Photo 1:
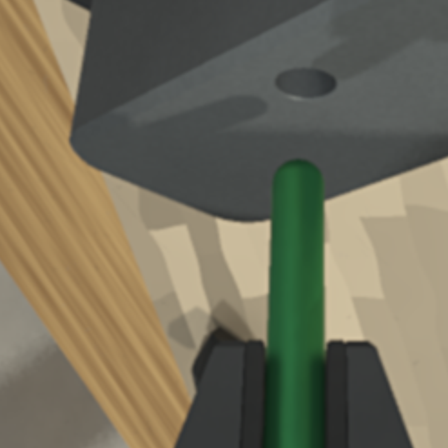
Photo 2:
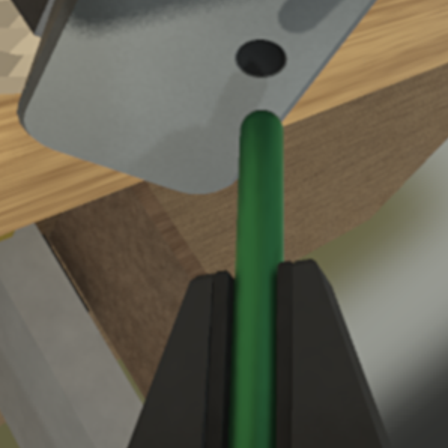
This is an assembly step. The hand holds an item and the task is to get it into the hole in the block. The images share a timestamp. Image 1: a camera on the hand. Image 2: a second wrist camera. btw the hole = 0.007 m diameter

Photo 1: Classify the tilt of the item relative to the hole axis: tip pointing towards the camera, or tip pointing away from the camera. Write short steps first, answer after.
If it were straight, the item would be seen about 64° from end-on
It's seen about 55° from end-on
Its tail end leans 64 - 55 = 9° towards the camera, so its tip points away from the camera
Answer: Away
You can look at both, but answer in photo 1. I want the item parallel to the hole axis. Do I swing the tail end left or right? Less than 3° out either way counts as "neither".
neither
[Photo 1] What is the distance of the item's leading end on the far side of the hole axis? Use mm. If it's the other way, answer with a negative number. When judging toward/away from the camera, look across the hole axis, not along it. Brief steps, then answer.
Photo 1: tip at (298, 163), hole at (305, 84)
Photo 2: tip at (262, 113), hole at (261, 59)
Let g be the gap along the axis, d the offset away from photo 1's camera, and s the offset to the right in photo 1
s ≈ -0.4 mm
In photo 1 it looks 8.6 mm out along the axis: 0.86 g + 0.5 d = 8.6
In photo 2 it looks 7.1 mm out along the axis: 0.67 g - 0.69 d + 0.26 s = 7.1
Solving: g = 10.3 mm, d = -0.5 mm
Answer: -0.5
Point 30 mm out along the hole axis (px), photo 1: (294, 345)
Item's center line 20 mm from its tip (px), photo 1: (295, 334)
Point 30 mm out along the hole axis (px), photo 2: (250, 238)
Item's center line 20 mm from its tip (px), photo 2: (259, 255)
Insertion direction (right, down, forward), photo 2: [-0.01, -0.69, 0.73]
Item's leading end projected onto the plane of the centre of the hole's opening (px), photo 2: (264, 60)
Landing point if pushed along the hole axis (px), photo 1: (302, 82)
